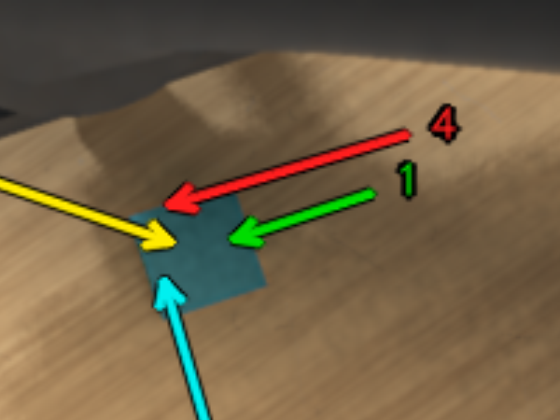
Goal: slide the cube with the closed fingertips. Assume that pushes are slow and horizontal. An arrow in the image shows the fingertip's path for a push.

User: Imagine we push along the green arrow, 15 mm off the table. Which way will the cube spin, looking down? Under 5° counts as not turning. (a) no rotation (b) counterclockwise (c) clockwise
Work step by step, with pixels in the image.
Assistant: The push goes from (370, 193) to (234, 239).
In the image, it goes mostly left.
The center of mass is at (195, 252).
The push's line passes through the center of mass.
Pushing left, through the center of mass, slides it with almost no turn.
Answer: a
